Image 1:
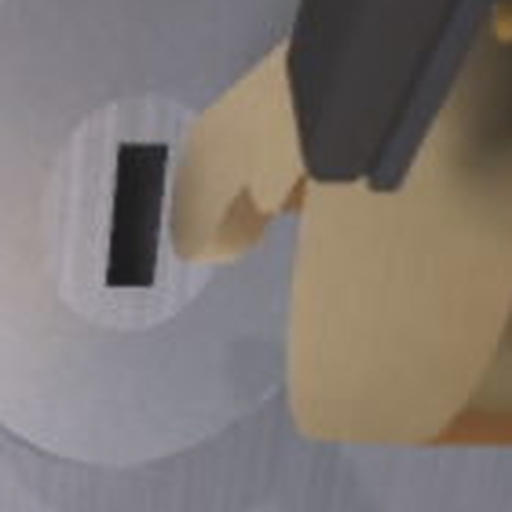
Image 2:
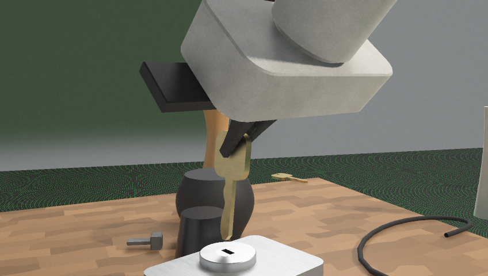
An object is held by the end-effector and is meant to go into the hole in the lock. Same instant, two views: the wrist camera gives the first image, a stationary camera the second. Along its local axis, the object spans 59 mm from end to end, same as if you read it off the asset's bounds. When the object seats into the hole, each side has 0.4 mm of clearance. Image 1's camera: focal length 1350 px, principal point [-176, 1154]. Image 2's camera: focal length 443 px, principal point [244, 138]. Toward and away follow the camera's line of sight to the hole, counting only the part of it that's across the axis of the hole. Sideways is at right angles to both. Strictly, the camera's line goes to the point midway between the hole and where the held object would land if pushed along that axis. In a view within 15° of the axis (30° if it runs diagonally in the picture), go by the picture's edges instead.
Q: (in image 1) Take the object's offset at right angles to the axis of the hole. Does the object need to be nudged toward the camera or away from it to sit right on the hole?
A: Toward it
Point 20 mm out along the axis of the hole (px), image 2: [227, 216]
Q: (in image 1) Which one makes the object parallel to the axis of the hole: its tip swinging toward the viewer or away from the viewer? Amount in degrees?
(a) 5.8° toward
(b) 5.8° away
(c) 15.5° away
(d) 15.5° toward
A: a
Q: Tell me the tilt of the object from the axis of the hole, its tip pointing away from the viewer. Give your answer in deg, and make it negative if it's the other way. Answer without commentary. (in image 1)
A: 5.8
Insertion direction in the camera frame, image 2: [0.00, 0.99, 0.13]
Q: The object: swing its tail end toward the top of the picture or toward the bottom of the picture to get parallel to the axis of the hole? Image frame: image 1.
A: Down
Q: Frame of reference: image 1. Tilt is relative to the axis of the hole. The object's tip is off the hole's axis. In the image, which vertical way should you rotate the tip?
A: Up
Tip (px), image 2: [225, 239]
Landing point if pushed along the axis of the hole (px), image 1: [157, 219]
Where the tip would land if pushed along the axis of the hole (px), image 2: [225, 252]
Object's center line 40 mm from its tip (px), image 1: [418, 63]
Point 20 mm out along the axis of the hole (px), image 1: [239, 173]
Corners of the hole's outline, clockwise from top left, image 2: [220, 250], [225, 248], [235, 253], [230, 254]
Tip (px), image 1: [191, 205]
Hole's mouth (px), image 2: [227, 251]
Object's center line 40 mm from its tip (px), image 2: [231, 166]
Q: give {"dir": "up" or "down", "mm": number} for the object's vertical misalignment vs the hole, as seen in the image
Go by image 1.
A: {"dir": "down", "mm": 0.6}
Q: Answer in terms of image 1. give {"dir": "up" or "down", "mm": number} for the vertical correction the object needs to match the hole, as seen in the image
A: {"dir": "up", "mm": 0.6}
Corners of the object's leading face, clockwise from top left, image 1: [173, 184], [215, 185], [210, 226], [168, 226]
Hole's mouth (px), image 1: [136, 216]
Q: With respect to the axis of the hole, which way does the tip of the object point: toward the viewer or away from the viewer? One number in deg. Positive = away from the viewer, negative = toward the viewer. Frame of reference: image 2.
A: -3.7
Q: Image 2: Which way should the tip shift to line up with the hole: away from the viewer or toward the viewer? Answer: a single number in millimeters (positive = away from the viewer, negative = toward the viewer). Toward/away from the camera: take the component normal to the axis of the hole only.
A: 0.8
